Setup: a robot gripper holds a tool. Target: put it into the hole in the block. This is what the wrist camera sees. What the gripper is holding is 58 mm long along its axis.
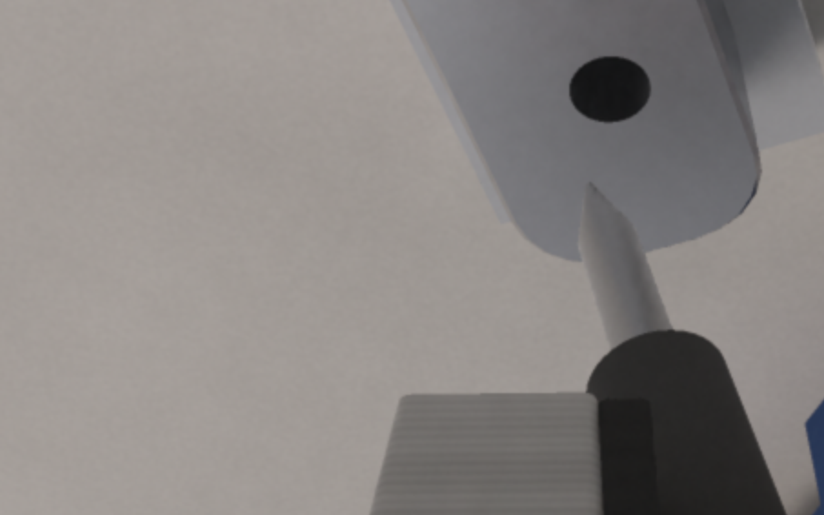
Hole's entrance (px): (609, 89)
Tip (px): (589, 185)
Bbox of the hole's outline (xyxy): [569, 56, 650, 122]
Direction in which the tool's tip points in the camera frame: [-0.16, -0.51, 0.85]
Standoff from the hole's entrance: 12.0 mm
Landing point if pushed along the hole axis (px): (583, 77)

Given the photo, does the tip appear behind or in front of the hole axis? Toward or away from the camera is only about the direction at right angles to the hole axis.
In front

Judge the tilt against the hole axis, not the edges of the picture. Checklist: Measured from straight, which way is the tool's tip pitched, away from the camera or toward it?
The tip is pitched 2° away from the camera.

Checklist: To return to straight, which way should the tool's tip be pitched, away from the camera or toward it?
The tip should be pitched 2° toward the camera.

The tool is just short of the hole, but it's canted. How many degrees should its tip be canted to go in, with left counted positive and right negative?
-10°

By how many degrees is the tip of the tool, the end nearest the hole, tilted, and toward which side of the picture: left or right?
10° to the left
